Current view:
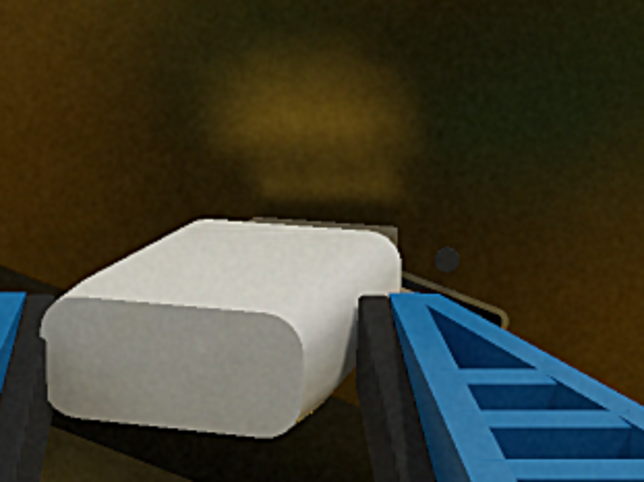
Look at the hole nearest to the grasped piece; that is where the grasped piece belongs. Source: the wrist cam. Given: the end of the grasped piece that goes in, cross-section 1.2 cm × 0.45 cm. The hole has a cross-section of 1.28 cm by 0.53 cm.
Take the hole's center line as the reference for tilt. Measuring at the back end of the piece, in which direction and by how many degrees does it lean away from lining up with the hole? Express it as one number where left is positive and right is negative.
+9.5°
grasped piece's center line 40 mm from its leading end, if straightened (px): (281, 410)
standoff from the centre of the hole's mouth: 4.9 mm
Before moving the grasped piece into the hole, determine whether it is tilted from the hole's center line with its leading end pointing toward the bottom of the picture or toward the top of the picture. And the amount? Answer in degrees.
down, 3.5°
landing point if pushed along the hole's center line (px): (327, 234)
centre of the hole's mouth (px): (421, 317)
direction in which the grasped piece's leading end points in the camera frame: [0.29, -0.22, 0.93]
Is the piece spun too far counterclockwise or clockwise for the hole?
Counterclockwise
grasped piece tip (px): (324, 249)
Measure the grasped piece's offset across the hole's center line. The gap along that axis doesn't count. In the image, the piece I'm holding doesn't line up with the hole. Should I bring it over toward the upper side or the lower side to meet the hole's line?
lower
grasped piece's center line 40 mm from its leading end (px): (173, 363)
